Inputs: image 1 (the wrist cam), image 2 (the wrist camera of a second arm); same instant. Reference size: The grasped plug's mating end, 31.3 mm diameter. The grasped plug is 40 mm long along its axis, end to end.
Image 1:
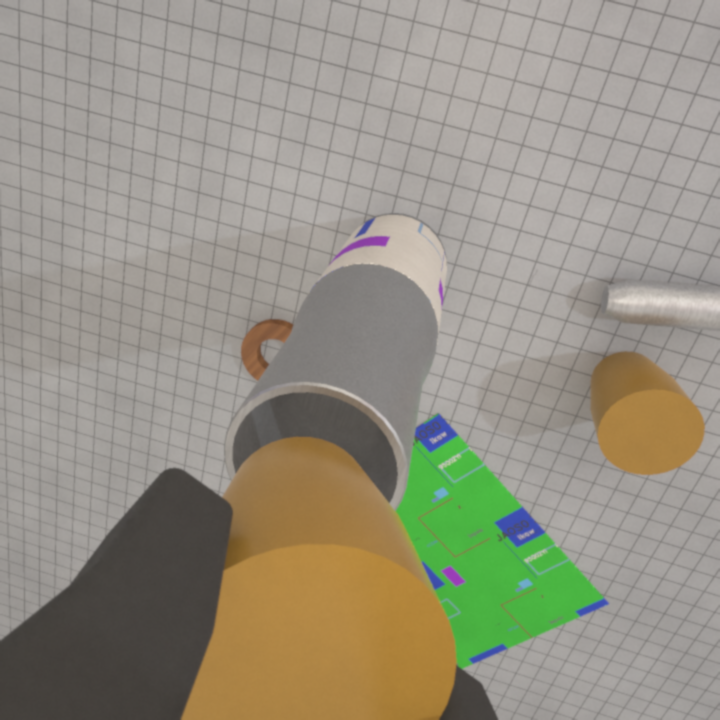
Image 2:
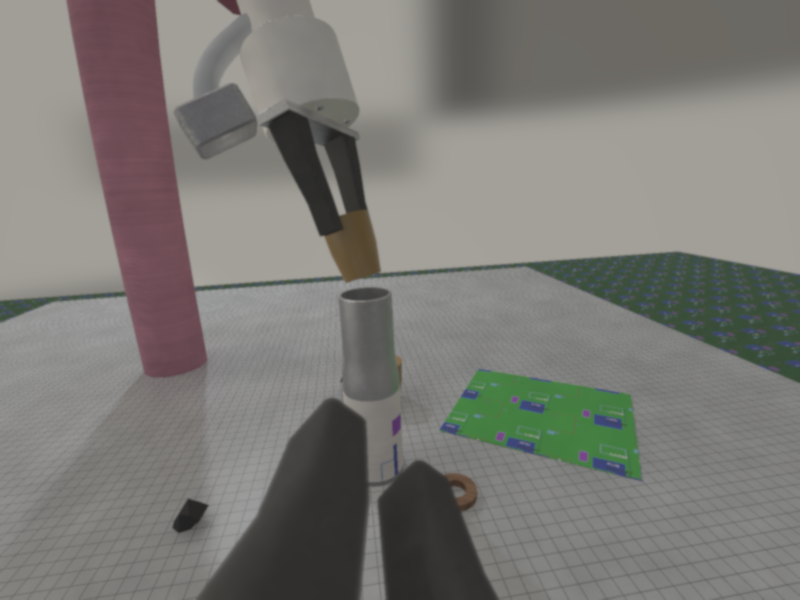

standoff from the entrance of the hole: 11.0 mm
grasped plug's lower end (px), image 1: (299, 502)
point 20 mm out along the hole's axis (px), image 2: (363, 264)
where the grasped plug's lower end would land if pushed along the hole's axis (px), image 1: (314, 466)
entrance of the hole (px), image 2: (365, 293)
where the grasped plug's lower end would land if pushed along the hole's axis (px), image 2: (364, 293)
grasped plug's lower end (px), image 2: (363, 277)
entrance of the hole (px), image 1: (313, 467)
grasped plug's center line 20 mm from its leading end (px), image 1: (304, 569)
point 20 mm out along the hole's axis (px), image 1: (284, 538)
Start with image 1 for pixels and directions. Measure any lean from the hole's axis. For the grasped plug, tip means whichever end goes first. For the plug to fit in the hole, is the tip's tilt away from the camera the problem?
Yes
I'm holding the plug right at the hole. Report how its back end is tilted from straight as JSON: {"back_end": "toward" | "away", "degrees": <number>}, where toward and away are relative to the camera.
{"back_end": "toward", "degrees": 15}
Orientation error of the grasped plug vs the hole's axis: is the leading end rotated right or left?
left
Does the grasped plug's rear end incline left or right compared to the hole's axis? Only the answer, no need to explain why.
right
